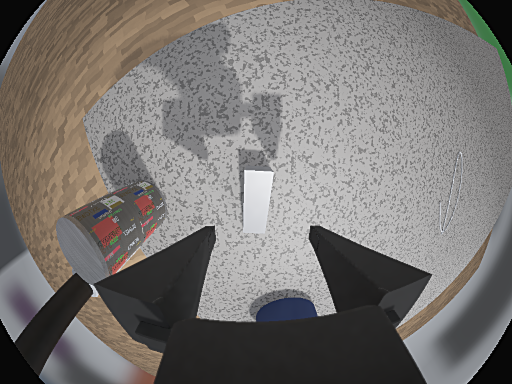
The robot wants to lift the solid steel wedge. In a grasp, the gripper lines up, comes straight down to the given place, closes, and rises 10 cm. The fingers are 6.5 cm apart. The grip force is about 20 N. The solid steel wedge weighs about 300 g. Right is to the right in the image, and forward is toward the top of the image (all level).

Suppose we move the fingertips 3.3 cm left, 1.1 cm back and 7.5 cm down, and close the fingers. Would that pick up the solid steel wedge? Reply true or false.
false

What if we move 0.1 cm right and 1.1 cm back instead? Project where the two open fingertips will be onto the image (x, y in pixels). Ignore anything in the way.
(218, 245) and (308, 244)

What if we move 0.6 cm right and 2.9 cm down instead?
(229, 215) and (306, 215)

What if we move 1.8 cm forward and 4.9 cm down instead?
(224, 188) and (295, 189)

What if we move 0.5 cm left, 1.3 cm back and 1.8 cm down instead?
(215, 235) and (295, 235)
